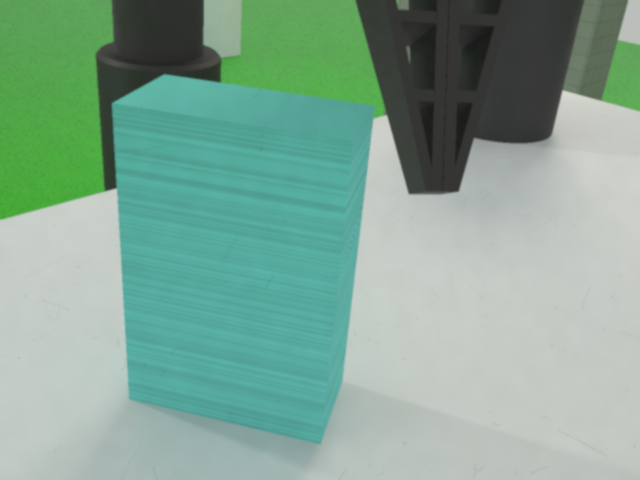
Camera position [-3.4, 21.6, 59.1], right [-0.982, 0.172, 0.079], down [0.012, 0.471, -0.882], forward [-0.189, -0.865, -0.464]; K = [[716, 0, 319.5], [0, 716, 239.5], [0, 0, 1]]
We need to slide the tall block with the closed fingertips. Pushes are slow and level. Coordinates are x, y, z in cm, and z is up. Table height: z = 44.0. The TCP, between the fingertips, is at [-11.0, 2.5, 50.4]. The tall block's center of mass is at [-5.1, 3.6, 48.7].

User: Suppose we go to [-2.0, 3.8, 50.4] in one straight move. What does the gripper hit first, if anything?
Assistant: The tall block

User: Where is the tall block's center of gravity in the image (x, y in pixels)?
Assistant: [243, 262]
